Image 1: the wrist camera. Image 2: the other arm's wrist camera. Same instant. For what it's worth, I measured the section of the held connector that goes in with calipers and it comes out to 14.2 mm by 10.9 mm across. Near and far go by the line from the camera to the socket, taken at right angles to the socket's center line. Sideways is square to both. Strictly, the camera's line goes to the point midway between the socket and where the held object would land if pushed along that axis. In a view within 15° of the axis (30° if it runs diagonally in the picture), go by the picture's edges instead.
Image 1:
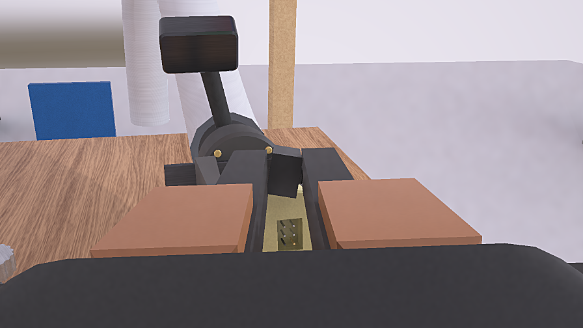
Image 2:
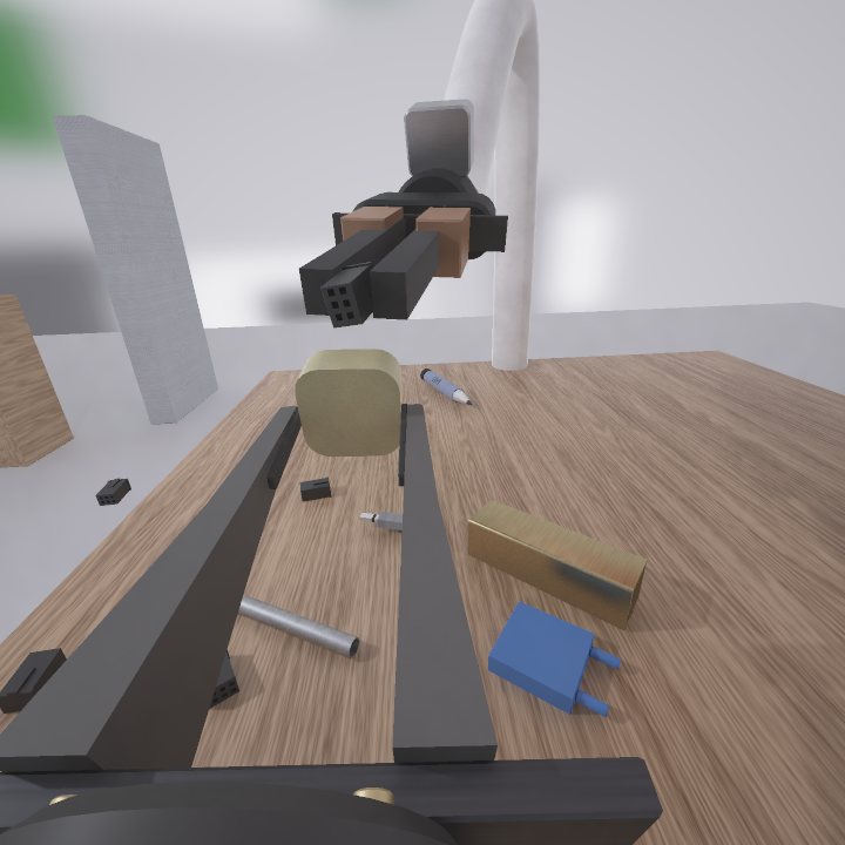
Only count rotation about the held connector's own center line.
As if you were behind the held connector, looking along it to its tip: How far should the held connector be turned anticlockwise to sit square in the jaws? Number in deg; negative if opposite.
+11.1
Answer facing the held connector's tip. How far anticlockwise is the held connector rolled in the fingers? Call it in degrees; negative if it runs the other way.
+11.1
